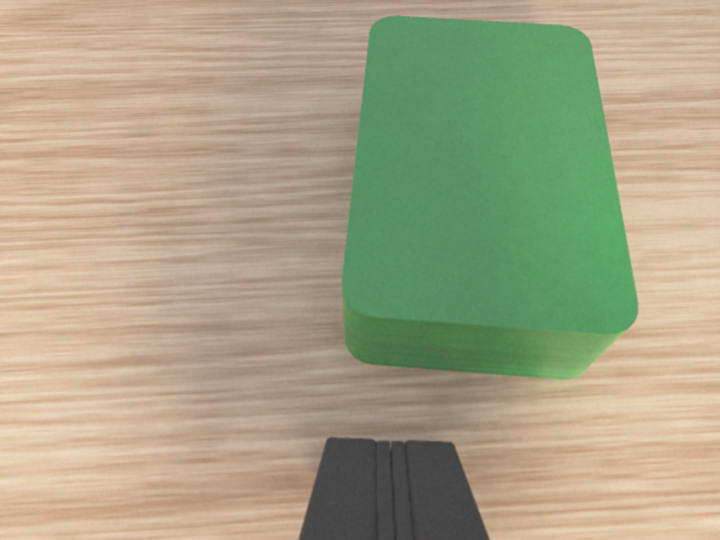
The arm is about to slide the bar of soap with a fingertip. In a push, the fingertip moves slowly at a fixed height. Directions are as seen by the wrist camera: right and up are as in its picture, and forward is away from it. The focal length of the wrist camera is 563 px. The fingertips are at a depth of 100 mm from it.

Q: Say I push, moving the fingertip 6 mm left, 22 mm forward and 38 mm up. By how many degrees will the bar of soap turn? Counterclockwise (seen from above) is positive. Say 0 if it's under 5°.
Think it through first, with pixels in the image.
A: The push goes from [388, 485] to [355, 269].
In the image, it goes mostly up.
The center of mass is at [473, 182]. Projected to the push's height, it's at [470, 192].
The push's line passes left of the center of mass.
Pushing up, left of the center of mass, turns it clockwise.
Answer: -14
